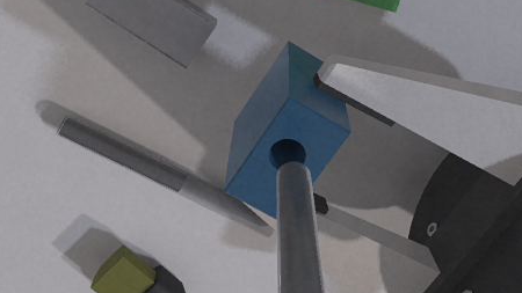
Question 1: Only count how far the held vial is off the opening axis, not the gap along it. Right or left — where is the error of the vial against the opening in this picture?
Right
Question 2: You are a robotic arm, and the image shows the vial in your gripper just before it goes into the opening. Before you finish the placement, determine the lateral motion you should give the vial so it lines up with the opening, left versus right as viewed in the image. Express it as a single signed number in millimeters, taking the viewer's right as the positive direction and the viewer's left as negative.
-1.5 mm
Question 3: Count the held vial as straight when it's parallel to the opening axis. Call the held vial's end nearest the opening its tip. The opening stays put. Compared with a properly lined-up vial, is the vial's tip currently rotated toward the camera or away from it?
The tip is rotated 5.0° away from the camera.
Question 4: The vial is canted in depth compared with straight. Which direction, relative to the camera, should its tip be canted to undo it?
Toward the camera
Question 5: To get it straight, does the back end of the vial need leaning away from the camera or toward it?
Away from the camera
